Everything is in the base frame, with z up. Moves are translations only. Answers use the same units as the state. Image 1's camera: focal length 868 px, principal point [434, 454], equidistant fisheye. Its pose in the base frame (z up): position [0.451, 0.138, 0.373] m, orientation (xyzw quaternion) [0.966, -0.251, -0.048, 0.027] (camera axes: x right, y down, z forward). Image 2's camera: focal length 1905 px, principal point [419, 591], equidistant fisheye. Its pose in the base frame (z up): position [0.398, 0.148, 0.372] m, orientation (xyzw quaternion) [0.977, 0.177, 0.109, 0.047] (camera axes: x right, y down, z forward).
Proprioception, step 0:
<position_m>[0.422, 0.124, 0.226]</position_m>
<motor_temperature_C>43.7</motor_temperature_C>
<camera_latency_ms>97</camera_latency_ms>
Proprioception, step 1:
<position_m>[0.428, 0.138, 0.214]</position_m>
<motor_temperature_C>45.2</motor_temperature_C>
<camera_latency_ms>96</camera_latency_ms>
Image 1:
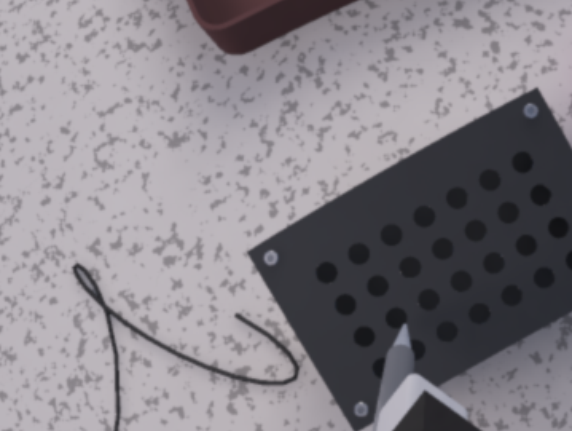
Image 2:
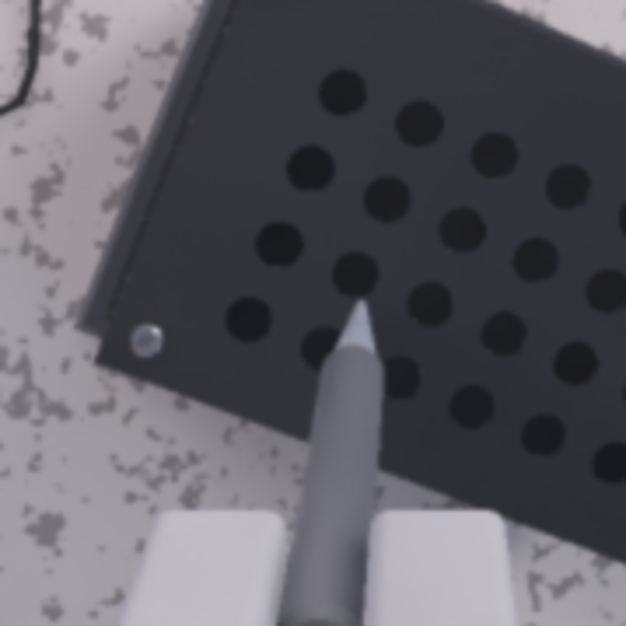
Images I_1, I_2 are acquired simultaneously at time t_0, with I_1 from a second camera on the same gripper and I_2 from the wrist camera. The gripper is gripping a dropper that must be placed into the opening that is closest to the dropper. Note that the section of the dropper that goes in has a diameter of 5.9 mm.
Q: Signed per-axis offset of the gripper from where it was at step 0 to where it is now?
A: [0.006, 0.014, -0.012]
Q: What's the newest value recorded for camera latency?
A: 96 ms
